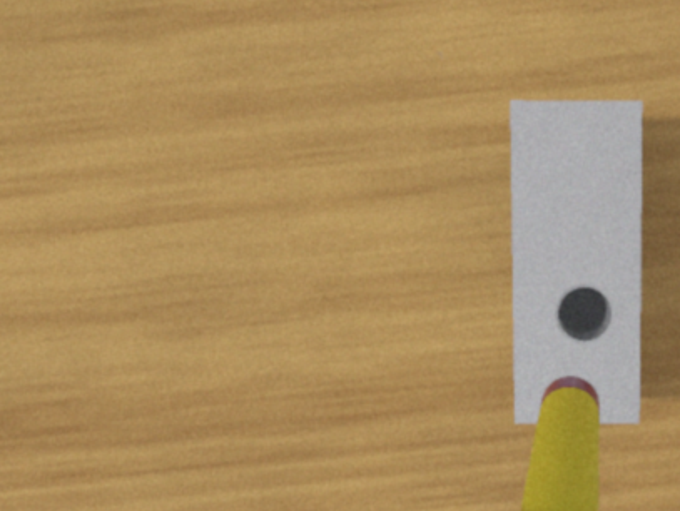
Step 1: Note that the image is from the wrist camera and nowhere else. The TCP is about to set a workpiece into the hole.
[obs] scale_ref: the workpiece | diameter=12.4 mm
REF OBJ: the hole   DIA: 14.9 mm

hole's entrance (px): (584,314)
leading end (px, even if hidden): (570,402)
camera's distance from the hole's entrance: 31.8 cm
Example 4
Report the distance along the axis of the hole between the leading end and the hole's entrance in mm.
Can't tell exactly from nearly end-on: probably 50 to 83 mm. A look from the side would settle it.
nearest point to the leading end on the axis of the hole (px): (595,334)
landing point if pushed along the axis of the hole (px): (566,366)
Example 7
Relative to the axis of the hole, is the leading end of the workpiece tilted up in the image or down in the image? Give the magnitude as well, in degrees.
8 degrees up
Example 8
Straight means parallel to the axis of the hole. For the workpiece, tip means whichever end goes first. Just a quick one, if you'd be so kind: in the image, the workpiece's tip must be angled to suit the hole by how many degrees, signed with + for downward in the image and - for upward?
+8°
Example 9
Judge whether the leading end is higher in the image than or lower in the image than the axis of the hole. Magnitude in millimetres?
14.5 mm lower
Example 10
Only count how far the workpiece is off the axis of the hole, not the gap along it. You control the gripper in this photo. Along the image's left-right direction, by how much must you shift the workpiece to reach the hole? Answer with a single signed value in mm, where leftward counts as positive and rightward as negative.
-5.2 mm
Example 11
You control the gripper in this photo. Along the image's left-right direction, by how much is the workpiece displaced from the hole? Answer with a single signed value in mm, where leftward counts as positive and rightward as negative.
+5.2 mm
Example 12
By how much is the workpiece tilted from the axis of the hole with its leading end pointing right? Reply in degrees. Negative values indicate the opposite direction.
2
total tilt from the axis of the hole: 8 degrees
